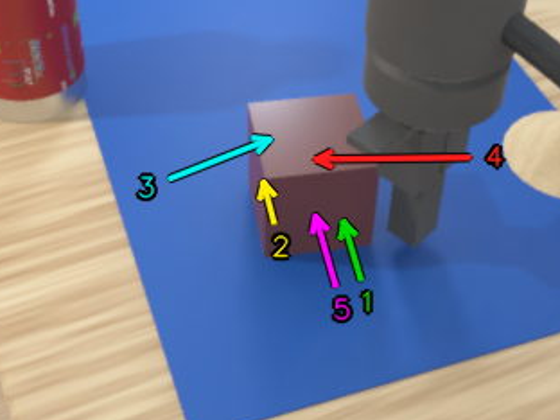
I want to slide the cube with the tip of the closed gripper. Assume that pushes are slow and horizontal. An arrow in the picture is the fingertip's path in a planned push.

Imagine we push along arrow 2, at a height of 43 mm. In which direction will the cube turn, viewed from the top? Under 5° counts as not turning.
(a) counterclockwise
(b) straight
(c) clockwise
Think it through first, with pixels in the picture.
The push goes from (273, 222) to (263, 182).
In the picture, it goes mostly up.
The center of mass is at (310, 174). Projected to the push's height, it's at (311, 151).
The push's line passes left of the center of mass.
Pushing up, left of the center of mass, turns it clockwise.
Answer: c
